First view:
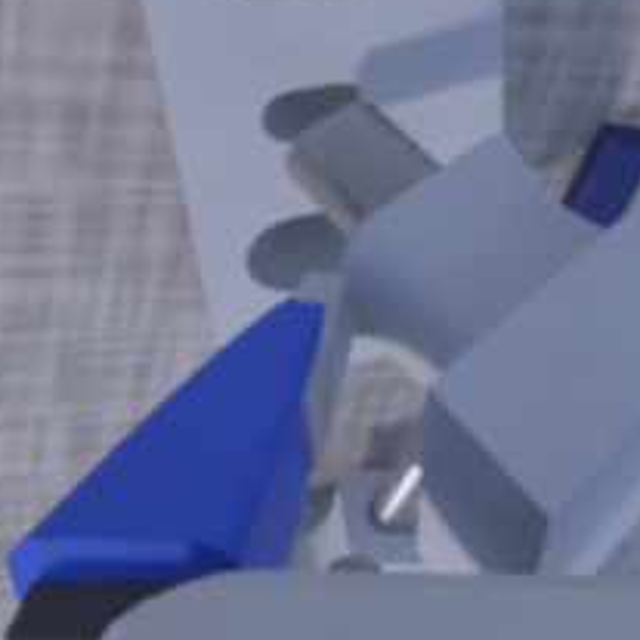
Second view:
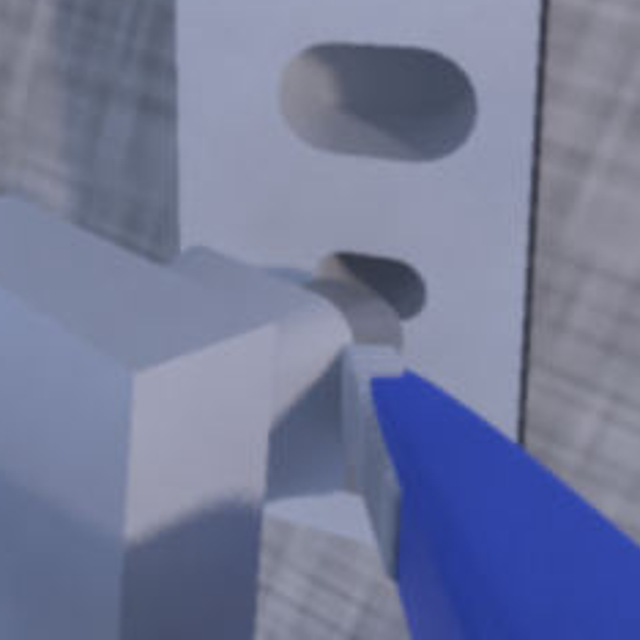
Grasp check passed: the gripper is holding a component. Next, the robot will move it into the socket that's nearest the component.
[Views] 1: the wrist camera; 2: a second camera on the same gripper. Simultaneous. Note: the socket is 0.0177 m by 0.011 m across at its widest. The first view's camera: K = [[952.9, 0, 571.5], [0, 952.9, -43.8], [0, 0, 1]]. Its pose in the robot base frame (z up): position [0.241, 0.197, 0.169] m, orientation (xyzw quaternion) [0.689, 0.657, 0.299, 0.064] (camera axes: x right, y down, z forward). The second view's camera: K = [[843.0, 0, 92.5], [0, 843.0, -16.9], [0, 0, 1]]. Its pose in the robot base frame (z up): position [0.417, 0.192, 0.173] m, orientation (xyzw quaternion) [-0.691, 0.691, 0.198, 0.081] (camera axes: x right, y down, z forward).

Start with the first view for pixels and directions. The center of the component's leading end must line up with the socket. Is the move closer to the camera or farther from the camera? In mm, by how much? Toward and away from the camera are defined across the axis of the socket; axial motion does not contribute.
1.4 mm farther
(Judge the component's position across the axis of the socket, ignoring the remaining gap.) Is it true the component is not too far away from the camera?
Yes
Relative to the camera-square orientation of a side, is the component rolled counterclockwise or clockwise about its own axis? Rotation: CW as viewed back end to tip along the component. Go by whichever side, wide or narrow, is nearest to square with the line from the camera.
clockwise
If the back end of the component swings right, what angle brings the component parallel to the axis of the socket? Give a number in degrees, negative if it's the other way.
-28
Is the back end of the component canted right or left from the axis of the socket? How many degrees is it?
28° right
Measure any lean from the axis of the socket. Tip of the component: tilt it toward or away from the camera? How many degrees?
Away, 11°
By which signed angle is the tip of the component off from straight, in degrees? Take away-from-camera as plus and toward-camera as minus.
-11°
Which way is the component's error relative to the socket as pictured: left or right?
Right
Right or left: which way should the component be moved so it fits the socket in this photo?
left
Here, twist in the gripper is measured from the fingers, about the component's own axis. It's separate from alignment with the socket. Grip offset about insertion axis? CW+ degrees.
+8°
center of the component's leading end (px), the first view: [330, 137]
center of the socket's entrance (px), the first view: [316, 113]
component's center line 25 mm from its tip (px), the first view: [433, 235]
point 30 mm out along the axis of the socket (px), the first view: [339, 243]
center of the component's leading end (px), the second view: [355, 320]
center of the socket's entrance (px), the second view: [369, 286]
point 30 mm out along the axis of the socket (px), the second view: [349, 397]
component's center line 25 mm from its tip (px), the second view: [248, 362]
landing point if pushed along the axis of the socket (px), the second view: [360, 292]
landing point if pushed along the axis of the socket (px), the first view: [324, 105]
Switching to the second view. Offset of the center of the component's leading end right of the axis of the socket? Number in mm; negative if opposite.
-1.1
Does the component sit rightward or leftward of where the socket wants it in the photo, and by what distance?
Leftward, 1.1 mm
